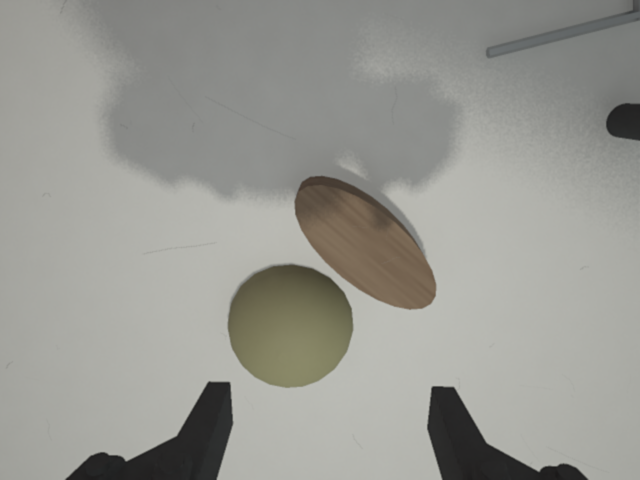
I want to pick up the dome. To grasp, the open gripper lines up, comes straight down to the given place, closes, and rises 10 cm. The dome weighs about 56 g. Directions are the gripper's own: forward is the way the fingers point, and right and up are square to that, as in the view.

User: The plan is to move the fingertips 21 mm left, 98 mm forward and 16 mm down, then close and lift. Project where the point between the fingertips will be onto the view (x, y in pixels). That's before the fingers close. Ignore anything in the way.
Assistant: (288, 298)

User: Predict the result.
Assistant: It slips out as the fingers close.
